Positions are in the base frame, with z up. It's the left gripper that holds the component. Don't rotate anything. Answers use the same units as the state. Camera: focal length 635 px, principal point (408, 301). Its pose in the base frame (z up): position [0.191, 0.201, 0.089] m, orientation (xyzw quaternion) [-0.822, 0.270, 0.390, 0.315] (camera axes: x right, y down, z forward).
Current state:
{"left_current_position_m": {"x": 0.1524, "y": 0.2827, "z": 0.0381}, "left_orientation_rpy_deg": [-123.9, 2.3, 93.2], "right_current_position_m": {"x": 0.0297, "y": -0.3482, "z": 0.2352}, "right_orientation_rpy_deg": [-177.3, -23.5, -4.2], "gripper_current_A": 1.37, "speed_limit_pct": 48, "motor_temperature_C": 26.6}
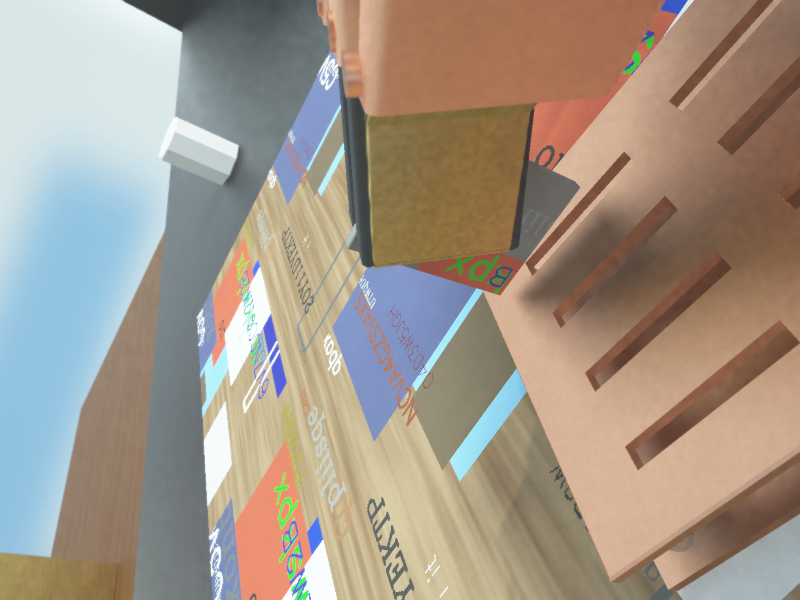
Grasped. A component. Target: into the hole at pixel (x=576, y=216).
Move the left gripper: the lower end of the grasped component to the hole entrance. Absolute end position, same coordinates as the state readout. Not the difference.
{"x": 0.1596, "y": 0.2830, "z": 0.0348}
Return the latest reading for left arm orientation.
[-123.9, 2.3, 93.2]
